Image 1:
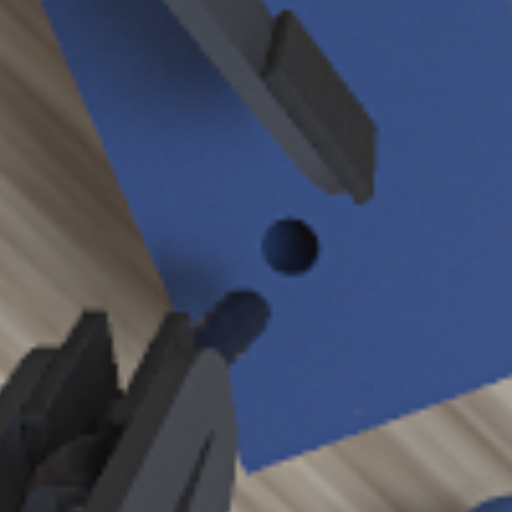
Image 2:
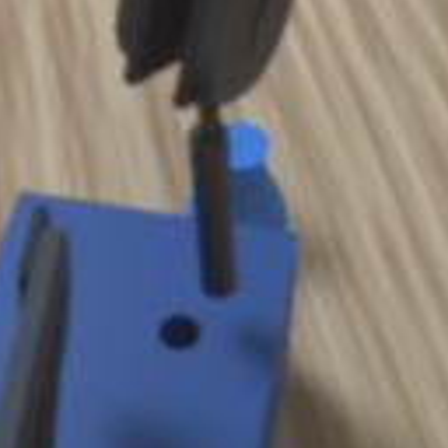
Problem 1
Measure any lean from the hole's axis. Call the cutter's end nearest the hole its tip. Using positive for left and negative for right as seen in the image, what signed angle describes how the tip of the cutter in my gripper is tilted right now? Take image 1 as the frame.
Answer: 3°
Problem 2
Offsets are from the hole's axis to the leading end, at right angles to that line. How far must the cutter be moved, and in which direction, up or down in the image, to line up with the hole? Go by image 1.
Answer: 7.2 mm up
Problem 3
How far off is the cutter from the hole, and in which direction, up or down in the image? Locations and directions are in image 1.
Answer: 7.2 mm down
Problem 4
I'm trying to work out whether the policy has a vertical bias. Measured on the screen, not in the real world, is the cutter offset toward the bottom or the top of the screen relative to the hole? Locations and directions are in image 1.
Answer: Bottom
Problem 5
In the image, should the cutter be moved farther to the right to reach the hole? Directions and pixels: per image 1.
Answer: Yes
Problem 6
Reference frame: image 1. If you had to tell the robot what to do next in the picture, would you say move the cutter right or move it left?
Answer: I'd say move it right.
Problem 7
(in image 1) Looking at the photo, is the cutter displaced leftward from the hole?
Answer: Yes
